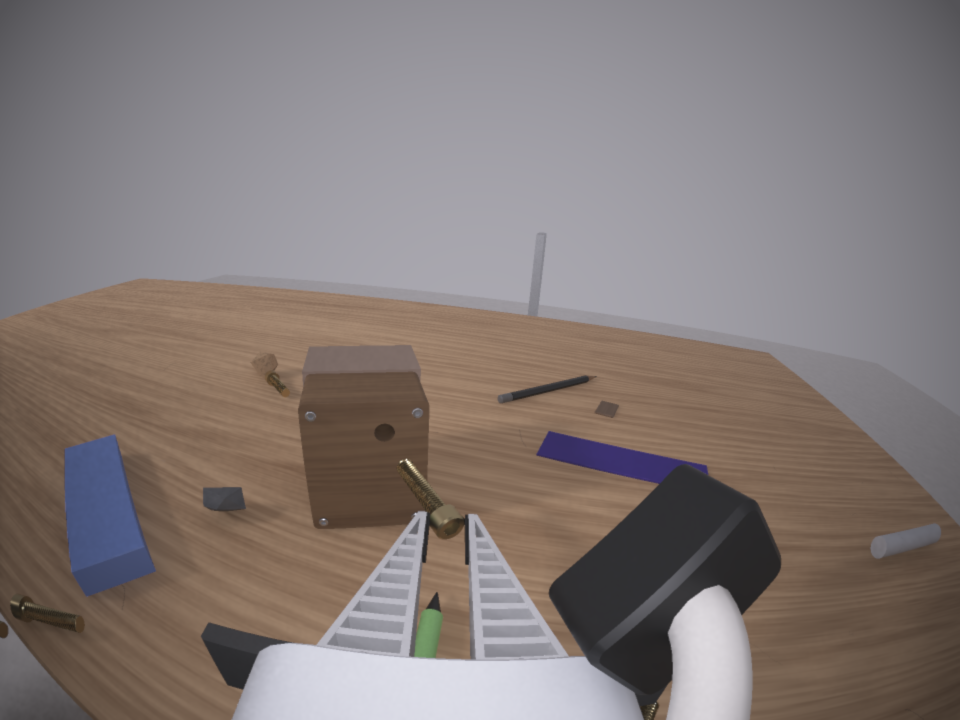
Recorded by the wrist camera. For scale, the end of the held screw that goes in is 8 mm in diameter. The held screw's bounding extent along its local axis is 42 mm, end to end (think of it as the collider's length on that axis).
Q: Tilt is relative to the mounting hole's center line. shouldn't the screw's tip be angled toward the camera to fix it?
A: no
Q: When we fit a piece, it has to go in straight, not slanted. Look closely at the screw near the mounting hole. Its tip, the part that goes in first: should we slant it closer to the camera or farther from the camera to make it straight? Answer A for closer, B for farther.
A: B
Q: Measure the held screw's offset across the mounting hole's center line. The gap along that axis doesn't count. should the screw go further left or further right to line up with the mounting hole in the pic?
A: further left
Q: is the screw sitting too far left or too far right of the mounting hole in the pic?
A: too far right
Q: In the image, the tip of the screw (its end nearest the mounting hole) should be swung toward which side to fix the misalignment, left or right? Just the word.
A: right
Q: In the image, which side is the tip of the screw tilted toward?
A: Left
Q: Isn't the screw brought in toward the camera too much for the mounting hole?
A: No
